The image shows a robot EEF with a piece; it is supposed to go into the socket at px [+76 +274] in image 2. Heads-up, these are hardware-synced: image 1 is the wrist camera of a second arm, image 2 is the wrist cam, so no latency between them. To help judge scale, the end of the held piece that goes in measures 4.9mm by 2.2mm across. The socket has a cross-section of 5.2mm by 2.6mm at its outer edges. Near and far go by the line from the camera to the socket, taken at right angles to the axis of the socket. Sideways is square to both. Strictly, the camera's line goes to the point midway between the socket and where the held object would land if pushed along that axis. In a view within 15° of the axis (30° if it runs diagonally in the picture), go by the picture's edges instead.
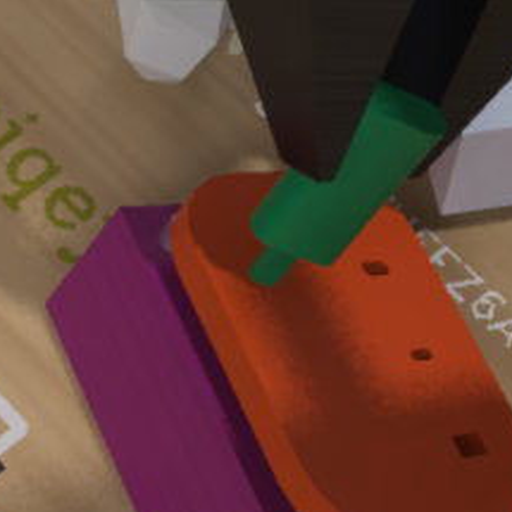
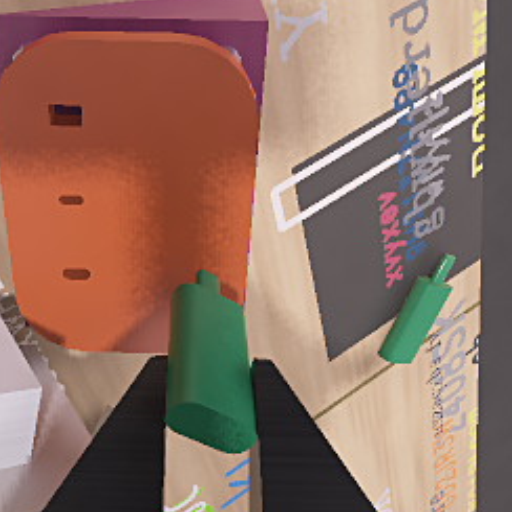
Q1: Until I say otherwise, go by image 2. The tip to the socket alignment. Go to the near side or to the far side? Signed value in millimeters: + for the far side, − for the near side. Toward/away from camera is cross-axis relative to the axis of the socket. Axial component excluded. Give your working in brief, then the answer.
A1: Image 2: tip at (206, 275), socket at (76, 274)
Image 1: tip at (260, 279), socket at (375, 268)
Let g be the gap along the axis, d the offset away from image 2's camera, and s the offset to the right in image 2
s ≈ 24.2 mm
In image 2 it looks -5.5 mm out along the axis: 0.56 g + 0.82 d - 0.13 s = -5.5
In image 1 it looks -10.8 mm across the axis (right is positive): -0.82 d - 0.57 s = -10.8
Solving: g = 1.1 mm, d = -3.7 mm
Answer: 3.7
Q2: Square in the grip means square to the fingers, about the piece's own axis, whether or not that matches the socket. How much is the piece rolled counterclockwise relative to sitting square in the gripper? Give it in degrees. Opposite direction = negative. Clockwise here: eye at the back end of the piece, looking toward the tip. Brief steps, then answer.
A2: Across its tip, its midline runs from (198, 271) to (215, 280)
Square in the fingers, that would run from (196, 275) to (217, 276)
So it's rolled about 29° clockwise
Answer: -29
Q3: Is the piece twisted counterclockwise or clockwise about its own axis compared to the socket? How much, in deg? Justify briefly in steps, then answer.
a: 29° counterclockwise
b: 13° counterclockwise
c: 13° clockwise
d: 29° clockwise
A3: Across its tip, its midline runs from (198, 271) to (215, 280)
Matched to the socket, that would run from (196, 275) to (217, 276)
So it's rolled about 29° clockwise
Answer: d
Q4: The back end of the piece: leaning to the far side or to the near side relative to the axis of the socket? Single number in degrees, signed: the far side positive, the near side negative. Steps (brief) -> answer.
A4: Tip at (206, 275)
30 mm back along its center line: (210, 391)
If it were straight, that would be at (210, 385)
The difference has a component of 6.4 px to the far side
At about 5.05 px/mm, that's 6.4 / 5.05 = 1.3 mm
Its back end leans asin(1.3 / 30) = 2° that way, so its tip points to the near side
Answer: 2
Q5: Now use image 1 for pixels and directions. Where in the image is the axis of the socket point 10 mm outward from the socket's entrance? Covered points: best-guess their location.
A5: (412, 229)
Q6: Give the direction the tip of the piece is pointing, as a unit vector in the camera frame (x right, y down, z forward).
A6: [-0.45, 0.61, 0.65]
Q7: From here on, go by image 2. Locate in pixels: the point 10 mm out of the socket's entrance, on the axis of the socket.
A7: (68, 304)
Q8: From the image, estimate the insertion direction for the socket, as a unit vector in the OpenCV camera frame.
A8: [0.02, -0.53, 0.85]
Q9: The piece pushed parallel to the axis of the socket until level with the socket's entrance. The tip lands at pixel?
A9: (206, 271)
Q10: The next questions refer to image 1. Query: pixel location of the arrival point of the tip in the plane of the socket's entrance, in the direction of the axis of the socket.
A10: (255, 285)
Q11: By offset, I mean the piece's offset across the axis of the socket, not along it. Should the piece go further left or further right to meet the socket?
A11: right
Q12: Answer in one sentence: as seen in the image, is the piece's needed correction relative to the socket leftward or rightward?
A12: Its needed correction is rightward.
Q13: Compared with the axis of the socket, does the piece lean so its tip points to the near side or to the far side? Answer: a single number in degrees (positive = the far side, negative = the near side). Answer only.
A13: -1
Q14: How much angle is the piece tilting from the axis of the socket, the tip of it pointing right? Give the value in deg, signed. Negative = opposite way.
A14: 2
